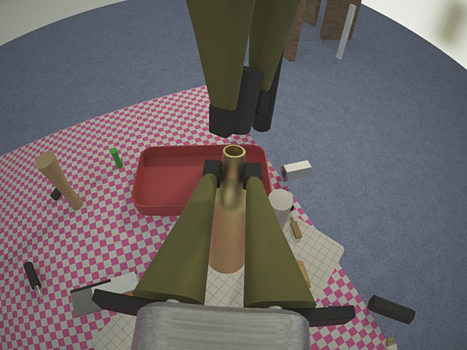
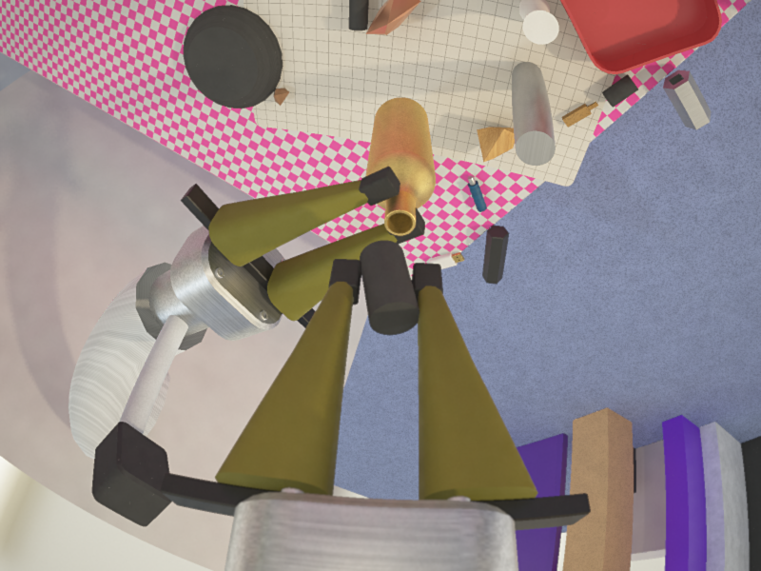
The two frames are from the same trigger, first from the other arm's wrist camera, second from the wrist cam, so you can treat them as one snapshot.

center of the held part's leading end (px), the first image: (233, 128)
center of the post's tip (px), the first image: (234, 150)
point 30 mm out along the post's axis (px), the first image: (237, 102)
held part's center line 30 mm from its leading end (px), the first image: (245, 70)
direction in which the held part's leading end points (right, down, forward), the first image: [-0.20, 0.83, 0.52]
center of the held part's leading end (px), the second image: (381, 257)
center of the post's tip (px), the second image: (399, 223)
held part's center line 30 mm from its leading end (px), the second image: (394, 317)
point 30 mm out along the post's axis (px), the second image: (399, 272)
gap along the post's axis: 18.7 mm
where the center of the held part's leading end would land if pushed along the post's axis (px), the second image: (383, 227)
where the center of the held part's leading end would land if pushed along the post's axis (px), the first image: (231, 157)
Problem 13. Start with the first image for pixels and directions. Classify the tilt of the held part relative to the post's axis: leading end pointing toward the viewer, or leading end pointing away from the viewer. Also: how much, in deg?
toward, 8 degrees
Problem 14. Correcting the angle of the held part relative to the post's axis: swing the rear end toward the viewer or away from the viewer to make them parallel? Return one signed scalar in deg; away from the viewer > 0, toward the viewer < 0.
-8
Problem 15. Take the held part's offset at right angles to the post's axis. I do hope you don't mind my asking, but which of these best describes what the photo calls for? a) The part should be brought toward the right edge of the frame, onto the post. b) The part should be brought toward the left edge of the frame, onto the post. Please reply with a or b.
a
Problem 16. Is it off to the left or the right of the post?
left
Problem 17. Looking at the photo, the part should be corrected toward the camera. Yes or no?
No
